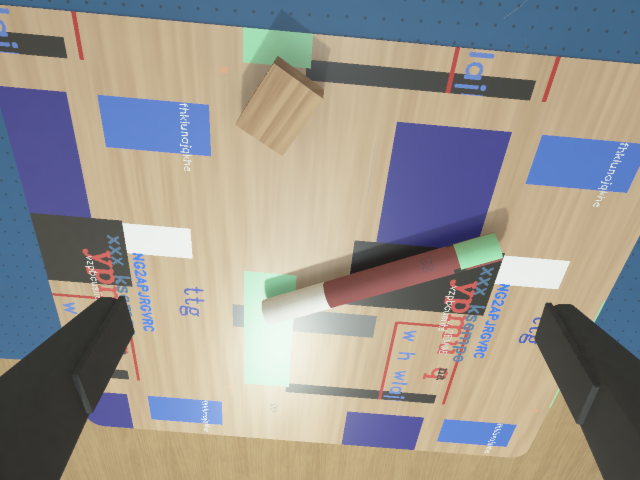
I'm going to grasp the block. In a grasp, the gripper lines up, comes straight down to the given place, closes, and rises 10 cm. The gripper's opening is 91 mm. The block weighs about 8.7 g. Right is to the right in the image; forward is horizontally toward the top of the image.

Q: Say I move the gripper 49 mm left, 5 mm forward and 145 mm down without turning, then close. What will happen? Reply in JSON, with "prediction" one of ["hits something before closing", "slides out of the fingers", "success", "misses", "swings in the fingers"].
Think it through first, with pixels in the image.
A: Open fingertips: (138, 103) and (327, 104)
Their height above the table: 5 mm
Way in: clear.
The fingers overlap it by 11 mm from their tips.
Width at the pads: 28 mm
Once gripped, the pads press on it about 10° from head-on.
Weight: about 8.7 g
Center of mass: (280, 106), 0 mm horizontally from the middle of where it's gripped
The pads can hold that.
Answer: {"prediction": "success"}
